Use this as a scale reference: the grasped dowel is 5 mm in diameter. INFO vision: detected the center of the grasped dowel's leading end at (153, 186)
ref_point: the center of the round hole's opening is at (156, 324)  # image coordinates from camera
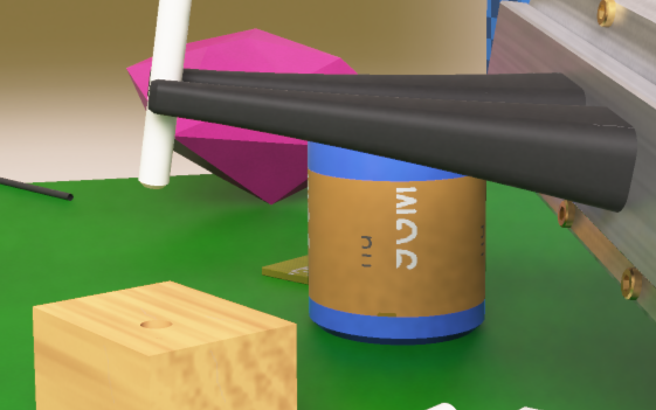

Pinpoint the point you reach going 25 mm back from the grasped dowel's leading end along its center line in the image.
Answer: (171, 34)
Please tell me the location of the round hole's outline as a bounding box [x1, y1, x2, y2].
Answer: [140, 320, 172, 328]
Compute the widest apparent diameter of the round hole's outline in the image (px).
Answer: 32 px
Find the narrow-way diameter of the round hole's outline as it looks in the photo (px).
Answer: 9 px
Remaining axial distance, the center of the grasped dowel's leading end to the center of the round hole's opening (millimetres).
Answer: 23.0 mm
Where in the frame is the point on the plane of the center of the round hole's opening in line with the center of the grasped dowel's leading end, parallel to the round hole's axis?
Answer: (156, 324)
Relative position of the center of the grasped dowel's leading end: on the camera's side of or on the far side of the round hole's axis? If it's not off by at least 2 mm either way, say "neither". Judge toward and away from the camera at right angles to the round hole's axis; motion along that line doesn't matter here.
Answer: neither
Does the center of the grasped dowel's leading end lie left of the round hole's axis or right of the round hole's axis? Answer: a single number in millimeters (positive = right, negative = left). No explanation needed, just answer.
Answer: 0.0
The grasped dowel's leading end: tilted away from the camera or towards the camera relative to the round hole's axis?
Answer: away
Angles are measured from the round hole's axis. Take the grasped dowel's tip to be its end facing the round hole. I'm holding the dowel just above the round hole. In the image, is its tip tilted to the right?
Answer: No
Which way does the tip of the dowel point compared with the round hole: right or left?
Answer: Left
